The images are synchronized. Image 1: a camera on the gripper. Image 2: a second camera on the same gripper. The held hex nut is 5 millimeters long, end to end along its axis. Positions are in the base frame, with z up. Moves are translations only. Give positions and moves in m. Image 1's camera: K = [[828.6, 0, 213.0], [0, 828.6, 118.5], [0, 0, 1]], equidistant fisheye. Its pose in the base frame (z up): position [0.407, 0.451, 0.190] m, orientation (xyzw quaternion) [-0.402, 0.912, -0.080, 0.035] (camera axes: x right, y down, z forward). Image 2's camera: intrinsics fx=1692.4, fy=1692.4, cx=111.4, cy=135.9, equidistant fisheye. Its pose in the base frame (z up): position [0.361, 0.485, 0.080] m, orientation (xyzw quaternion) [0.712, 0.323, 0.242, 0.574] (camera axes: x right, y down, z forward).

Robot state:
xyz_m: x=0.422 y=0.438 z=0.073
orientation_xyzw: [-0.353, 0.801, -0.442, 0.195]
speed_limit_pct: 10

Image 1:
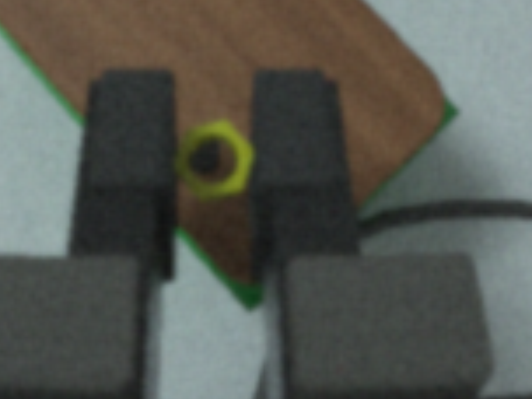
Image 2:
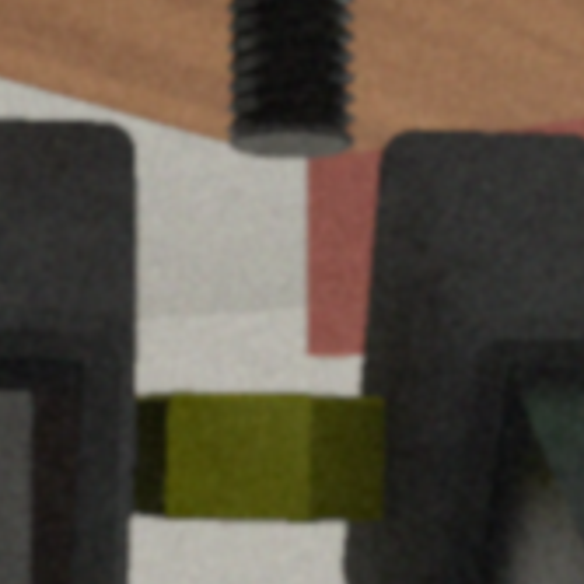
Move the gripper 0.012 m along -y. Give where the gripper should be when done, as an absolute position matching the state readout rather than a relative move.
x=0.422 y=0.426 z=0.073
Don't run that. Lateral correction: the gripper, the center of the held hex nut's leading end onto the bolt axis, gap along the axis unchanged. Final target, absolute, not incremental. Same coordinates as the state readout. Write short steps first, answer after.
Now at x=0.422 y=0.438 z=0.073
Move by x=0.004 y=-0.001 z=0.000
x: 0.422 + 0.004 = 0.426
y: 0.438 - 0.001 = 0.437
z: 0.073 + 0.000 = 0.073
So: x=0.426 y=0.437 z=0.073
